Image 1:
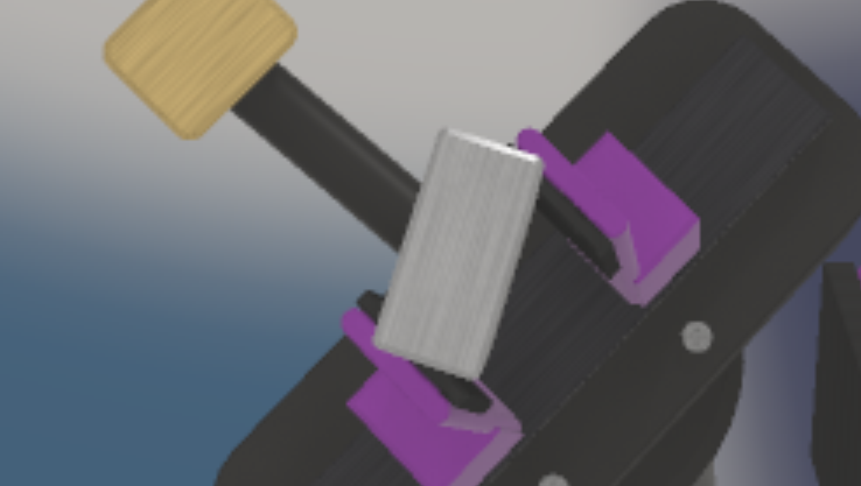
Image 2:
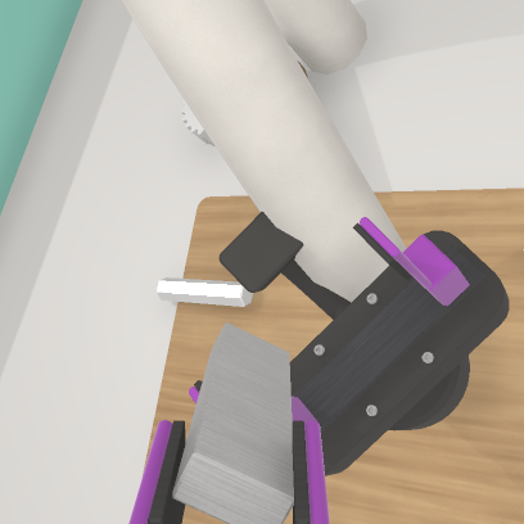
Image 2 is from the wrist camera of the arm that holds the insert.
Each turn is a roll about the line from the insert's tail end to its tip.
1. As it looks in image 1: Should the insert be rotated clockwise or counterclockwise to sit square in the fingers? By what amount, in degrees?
26.9° clockwise
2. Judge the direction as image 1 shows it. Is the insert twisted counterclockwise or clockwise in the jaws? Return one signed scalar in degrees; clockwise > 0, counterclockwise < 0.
-26.9
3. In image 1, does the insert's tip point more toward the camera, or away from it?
toward
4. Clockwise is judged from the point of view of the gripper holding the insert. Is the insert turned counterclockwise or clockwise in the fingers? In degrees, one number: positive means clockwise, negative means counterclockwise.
26.9
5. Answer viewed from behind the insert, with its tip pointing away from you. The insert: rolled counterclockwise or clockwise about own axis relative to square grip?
clockwise
